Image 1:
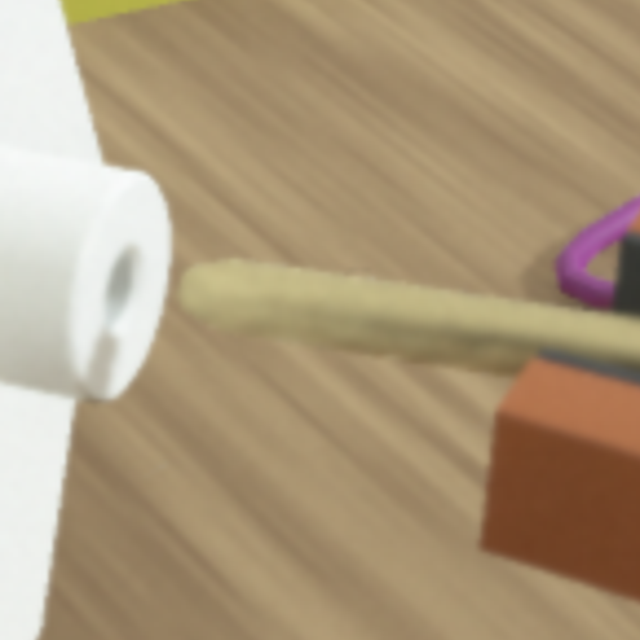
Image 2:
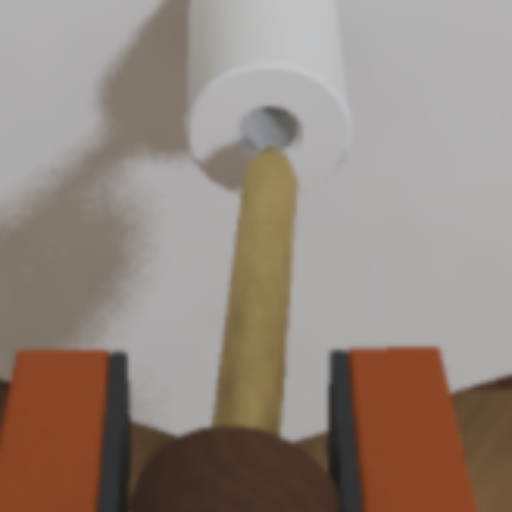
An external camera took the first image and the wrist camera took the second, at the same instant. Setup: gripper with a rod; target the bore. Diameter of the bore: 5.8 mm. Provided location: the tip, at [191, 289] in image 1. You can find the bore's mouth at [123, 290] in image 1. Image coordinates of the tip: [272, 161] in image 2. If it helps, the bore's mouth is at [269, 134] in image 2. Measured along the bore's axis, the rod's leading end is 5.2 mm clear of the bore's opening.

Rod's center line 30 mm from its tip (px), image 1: [584, 350]
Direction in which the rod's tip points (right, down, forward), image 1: [-0.82, -0.16, 0.55]
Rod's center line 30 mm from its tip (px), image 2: [249, 401]
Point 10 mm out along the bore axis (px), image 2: [272, 208]
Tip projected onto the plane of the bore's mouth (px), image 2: [270, 125]
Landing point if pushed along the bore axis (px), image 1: [124, 276]
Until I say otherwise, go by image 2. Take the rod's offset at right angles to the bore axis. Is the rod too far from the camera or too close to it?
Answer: Too close to the camera, by 1 mm.
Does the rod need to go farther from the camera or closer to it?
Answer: Farther from the camera, by 1 mm.
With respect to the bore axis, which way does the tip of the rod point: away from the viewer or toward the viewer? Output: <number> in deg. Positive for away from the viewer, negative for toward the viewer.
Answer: 7
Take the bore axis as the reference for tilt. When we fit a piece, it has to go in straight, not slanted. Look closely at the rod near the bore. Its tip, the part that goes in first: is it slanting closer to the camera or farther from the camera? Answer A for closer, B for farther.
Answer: B
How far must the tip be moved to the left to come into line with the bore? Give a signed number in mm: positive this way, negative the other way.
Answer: 0
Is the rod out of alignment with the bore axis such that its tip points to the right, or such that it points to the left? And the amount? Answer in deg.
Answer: Right, 5°
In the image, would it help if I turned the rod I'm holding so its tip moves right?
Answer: No
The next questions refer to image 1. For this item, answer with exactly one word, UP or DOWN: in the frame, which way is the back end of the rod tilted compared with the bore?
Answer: UP
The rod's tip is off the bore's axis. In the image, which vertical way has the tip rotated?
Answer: Down
